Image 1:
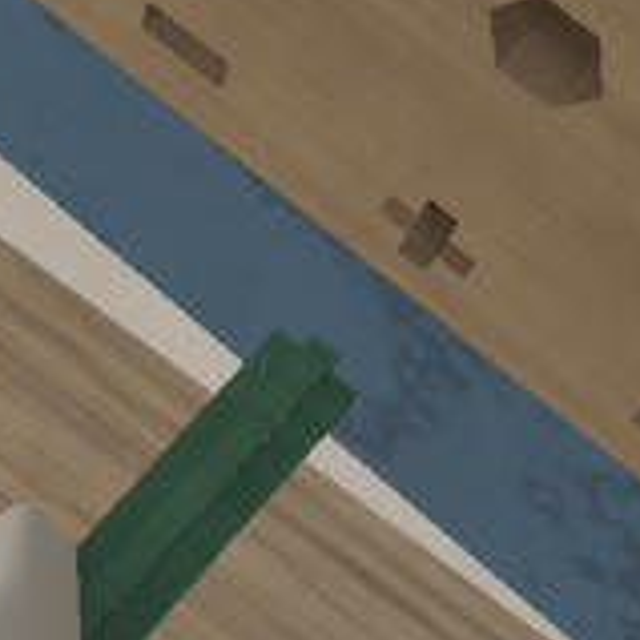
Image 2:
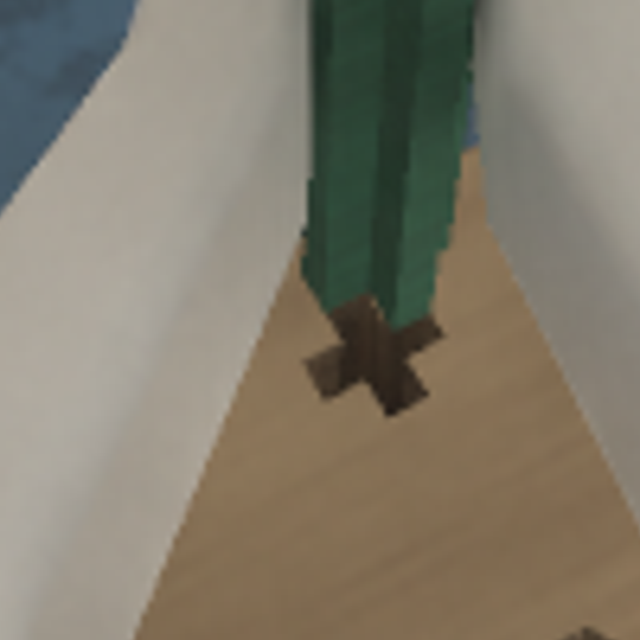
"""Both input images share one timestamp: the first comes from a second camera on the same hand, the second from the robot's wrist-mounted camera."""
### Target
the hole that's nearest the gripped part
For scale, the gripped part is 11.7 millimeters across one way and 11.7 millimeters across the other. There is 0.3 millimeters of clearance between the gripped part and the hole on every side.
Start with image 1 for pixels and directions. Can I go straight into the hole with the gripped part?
Yes. It's lined up and straight, so push it straight in.
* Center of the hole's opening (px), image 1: x=427, y=236
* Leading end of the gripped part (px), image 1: x=314, y=366
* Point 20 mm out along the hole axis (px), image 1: x=319, y=358
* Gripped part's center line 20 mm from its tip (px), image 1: x=200, y=493
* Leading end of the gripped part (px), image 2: x=376, y=262
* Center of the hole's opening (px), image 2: x=373, y=349
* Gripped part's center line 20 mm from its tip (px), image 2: x=383, y=163
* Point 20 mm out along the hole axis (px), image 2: x=378, y=267
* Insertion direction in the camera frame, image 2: [0.01, 0.44, 0.90]
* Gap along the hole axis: 21 mm
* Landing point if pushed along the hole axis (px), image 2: x=371, y=349
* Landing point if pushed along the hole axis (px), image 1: x=428, y=238
